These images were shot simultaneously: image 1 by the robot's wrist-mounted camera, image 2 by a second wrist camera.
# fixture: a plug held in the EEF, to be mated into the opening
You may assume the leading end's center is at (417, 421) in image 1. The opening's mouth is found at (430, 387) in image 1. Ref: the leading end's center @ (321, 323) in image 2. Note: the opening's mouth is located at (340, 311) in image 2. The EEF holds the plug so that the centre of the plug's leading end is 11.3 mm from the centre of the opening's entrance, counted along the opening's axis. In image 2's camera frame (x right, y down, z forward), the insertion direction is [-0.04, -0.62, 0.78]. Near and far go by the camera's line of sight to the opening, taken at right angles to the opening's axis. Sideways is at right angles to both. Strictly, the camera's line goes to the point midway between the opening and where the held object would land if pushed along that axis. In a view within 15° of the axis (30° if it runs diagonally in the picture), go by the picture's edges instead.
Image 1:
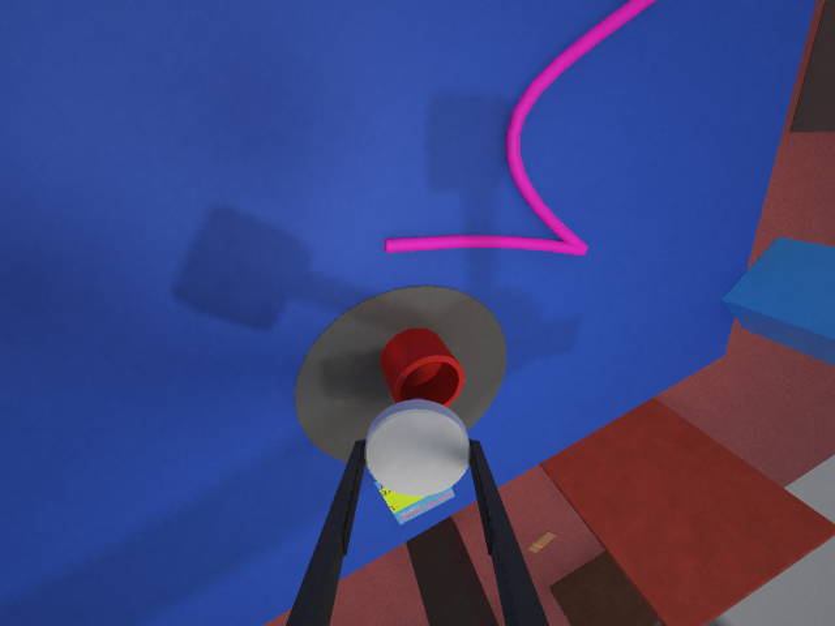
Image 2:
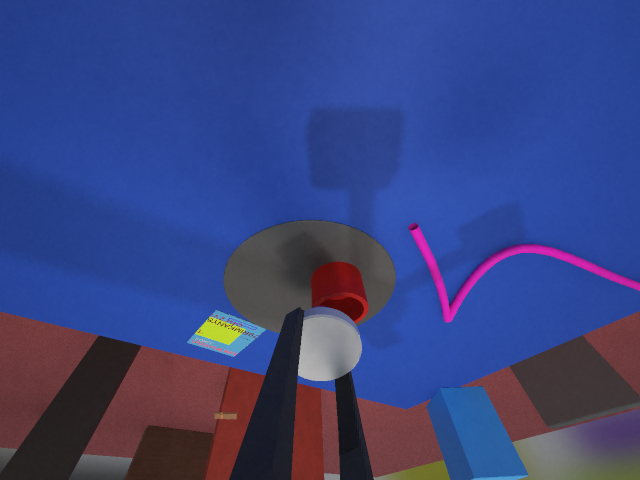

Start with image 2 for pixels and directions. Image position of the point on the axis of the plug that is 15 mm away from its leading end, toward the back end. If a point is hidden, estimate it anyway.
(321, 340)
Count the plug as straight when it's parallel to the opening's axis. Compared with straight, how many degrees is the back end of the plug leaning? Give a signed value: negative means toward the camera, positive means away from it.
-21°
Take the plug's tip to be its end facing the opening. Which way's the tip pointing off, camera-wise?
Away from the camera.
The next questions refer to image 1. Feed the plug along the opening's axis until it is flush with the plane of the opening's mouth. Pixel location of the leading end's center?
(410, 405)
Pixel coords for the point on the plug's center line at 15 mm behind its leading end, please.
(417, 443)
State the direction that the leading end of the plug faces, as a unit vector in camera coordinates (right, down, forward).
[0.00, -0.30, 0.95]
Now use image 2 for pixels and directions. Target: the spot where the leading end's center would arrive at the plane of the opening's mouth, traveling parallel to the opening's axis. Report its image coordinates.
(320, 308)
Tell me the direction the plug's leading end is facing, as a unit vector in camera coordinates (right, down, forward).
[0.00, -0.30, 0.95]
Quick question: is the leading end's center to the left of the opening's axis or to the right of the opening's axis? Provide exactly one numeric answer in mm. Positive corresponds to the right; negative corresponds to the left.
-13.1
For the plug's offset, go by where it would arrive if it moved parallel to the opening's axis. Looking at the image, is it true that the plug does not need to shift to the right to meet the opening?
No
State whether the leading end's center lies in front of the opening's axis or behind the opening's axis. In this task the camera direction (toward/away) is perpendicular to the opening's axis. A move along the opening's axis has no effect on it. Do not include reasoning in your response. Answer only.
in front
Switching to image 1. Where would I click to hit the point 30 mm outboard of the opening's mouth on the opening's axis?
(454, 431)
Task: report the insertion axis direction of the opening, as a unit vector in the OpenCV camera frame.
[-0.32, -0.44, 0.84]
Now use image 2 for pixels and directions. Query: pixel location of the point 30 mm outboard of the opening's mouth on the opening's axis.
(345, 355)
